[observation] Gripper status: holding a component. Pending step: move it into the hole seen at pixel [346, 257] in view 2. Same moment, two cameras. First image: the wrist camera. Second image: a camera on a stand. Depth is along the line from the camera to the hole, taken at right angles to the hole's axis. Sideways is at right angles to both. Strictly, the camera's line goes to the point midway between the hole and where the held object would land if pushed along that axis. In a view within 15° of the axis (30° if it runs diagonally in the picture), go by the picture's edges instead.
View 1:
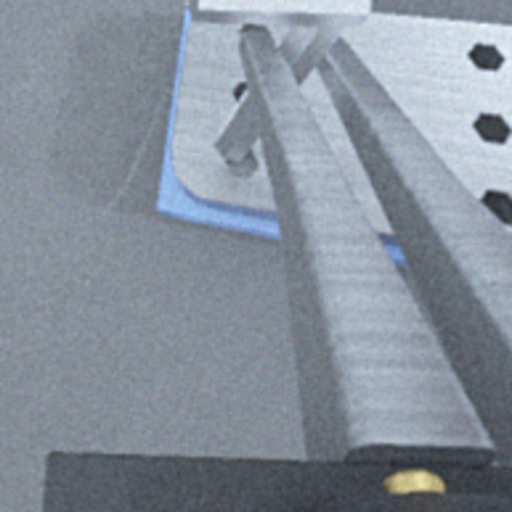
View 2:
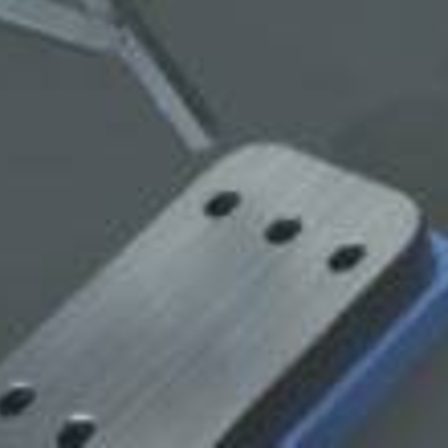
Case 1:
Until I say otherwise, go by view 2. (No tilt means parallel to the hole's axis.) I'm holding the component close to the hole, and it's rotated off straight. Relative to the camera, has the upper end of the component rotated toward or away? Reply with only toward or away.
toward

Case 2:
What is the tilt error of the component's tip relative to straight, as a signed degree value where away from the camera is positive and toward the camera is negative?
+14°

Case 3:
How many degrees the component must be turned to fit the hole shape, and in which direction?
13° clockwise

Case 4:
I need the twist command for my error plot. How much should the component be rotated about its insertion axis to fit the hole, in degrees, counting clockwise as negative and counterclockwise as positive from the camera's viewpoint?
-13°

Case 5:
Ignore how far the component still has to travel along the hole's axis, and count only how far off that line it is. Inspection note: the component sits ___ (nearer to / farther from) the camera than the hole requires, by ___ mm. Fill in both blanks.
Farther from, 37 mm

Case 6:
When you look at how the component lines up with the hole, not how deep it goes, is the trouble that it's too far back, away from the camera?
Yes

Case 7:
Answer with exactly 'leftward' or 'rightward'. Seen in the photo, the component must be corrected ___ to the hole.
rightward

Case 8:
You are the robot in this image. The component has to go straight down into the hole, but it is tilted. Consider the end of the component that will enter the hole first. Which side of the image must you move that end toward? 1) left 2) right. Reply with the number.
1

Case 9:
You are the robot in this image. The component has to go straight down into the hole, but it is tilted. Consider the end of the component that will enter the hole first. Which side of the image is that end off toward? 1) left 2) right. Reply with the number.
2

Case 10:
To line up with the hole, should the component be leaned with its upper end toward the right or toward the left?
Its upper end should be leaned toward the right.
